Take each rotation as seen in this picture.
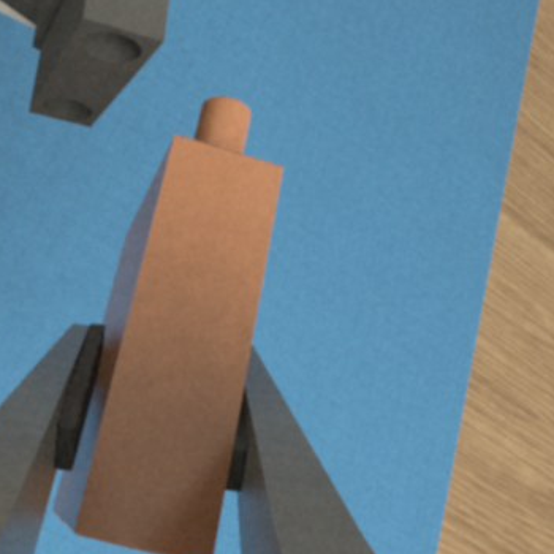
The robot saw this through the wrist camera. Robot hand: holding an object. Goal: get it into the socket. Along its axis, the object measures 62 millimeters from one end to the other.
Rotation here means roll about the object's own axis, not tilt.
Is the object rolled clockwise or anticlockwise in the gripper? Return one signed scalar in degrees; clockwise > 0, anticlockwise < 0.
9.4
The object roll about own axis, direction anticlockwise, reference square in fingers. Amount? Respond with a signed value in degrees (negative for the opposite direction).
-9.4
